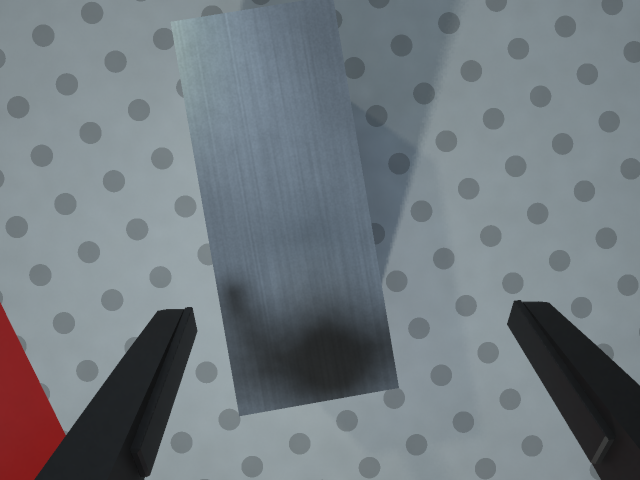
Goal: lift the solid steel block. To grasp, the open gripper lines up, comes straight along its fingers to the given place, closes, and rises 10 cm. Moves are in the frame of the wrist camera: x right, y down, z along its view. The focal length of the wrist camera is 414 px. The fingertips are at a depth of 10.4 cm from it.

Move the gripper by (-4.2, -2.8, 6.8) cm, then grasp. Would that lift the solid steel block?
No
